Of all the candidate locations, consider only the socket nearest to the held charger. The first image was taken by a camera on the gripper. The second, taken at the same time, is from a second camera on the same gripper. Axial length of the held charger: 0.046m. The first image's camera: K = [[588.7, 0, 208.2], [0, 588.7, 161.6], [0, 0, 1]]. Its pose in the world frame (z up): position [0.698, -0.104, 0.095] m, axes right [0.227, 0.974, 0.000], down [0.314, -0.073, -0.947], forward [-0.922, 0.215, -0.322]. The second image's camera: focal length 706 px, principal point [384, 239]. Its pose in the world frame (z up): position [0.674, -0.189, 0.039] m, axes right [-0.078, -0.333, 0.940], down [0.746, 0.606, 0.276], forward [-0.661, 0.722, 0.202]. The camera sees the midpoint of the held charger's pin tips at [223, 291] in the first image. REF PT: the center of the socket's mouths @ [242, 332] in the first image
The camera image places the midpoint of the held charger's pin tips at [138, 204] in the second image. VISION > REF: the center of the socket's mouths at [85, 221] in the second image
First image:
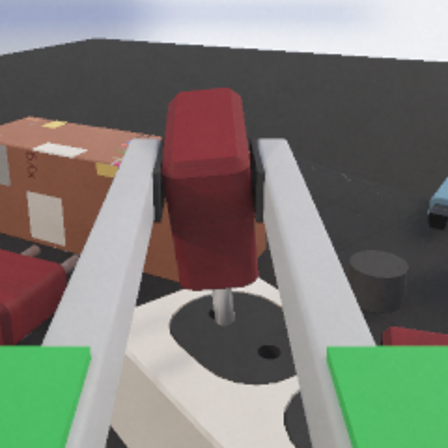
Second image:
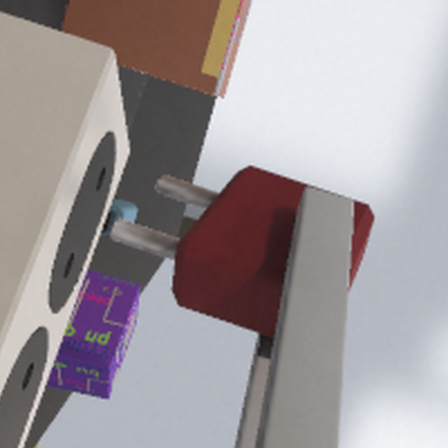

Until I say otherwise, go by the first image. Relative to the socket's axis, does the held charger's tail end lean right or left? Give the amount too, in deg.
left, 5°
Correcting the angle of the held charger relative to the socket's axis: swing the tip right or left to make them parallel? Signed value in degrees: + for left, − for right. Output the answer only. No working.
5
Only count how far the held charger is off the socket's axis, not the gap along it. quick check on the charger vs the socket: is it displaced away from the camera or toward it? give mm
away from the camera, 4.0 mm
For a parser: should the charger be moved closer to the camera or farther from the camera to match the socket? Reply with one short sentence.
It should be moved closer to the camera.
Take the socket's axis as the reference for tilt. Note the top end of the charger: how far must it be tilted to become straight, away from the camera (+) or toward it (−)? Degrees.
12°
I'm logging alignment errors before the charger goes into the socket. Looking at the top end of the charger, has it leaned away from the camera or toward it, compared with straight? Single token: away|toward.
toward
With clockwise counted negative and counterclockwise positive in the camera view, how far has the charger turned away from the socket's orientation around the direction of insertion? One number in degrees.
-36°
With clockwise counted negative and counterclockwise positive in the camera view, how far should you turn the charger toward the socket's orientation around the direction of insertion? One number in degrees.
+36°
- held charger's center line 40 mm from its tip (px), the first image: [207, 148]
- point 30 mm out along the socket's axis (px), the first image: [245, 217]
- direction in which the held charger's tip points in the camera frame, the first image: [0.10, 0.85, 0.51]
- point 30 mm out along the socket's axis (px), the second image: [231, 261]
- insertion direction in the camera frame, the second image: [-0.94, -0.28, -0.20]
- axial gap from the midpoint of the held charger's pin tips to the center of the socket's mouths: 8.7 mm
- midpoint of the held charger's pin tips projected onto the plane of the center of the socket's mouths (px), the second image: [94, 192]
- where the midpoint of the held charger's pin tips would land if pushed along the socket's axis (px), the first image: [223, 321]
